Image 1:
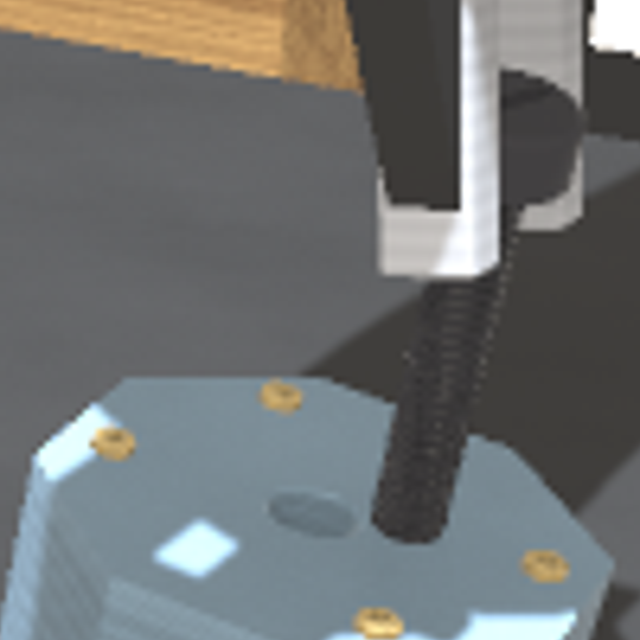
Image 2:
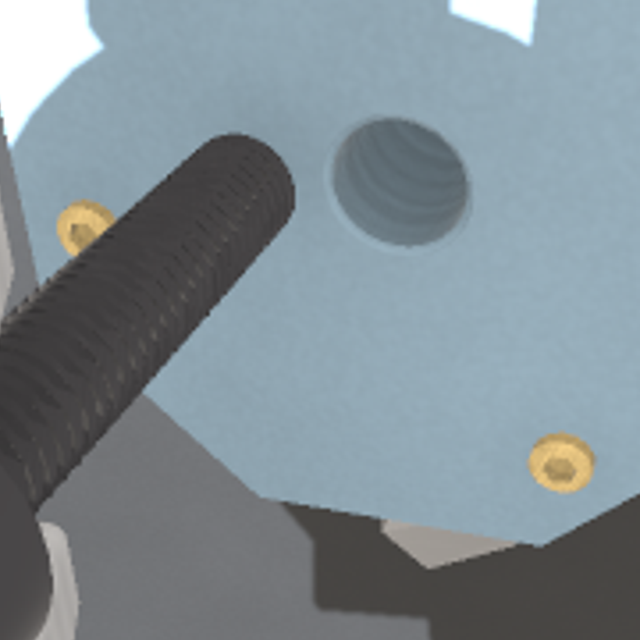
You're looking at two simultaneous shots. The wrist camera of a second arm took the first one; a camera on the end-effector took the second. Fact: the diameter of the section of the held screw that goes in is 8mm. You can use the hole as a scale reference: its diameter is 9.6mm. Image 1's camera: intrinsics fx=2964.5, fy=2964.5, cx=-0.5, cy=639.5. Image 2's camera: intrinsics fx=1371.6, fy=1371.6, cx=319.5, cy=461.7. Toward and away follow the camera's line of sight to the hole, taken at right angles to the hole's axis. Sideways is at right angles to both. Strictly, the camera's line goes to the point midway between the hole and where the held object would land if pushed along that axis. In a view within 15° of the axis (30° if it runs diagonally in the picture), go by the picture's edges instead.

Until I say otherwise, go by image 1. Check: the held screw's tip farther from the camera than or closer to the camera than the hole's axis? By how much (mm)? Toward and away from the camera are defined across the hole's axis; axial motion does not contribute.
2.8 mm closer

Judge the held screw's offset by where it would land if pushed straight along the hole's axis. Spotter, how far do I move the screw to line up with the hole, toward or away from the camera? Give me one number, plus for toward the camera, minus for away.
-2.8 mm

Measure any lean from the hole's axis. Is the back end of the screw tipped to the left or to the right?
left

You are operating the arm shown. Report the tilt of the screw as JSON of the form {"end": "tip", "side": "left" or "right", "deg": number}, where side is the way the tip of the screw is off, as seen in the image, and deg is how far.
{"end": "tip", "side": "right", "deg": 2}

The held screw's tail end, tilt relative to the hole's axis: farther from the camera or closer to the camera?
Closer
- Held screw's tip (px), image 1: (407, 524)
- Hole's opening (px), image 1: (314, 511)
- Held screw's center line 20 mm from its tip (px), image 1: (445, 362)
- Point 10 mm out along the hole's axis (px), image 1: (335, 429)
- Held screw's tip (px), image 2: (242, 187)
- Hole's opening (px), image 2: (396, 188)
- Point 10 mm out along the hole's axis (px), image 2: (353, 264)
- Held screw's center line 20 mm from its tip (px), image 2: (116, 313)
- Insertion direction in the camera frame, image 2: [0.31, -0.62, 0.72]
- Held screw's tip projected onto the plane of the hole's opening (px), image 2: (257, 167)
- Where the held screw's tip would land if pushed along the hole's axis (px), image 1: (400, 547)

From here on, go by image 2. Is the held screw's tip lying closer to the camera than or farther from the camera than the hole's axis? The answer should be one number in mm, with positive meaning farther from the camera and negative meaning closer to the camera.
5.0

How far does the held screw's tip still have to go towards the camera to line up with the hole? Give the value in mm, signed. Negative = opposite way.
5.0

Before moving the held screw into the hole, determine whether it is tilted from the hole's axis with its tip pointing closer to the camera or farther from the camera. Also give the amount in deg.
6 degrees farther

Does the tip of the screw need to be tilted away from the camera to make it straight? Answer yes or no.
no
